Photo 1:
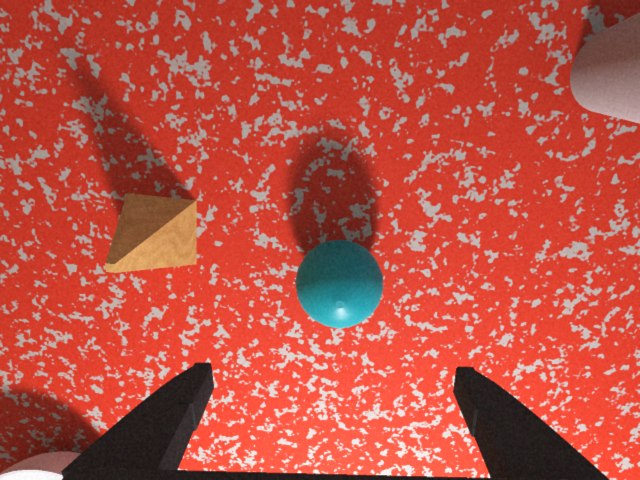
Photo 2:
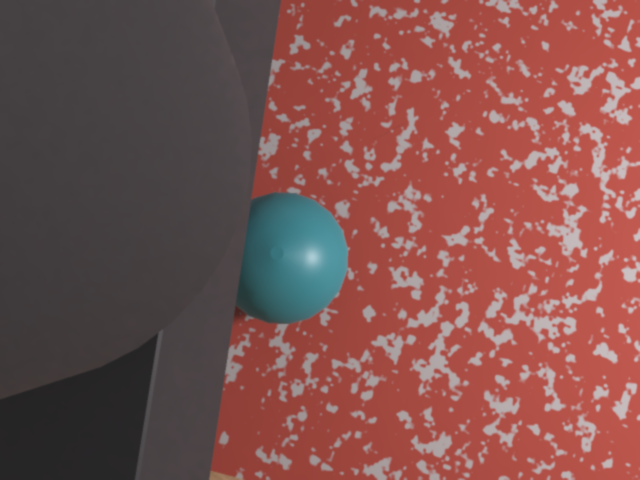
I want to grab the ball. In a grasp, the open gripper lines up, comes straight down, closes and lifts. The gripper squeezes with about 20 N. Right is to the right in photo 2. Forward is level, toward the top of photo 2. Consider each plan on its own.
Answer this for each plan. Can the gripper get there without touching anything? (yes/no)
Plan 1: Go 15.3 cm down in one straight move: no
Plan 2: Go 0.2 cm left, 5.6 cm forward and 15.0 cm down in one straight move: no
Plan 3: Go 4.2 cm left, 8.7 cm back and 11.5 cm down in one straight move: no
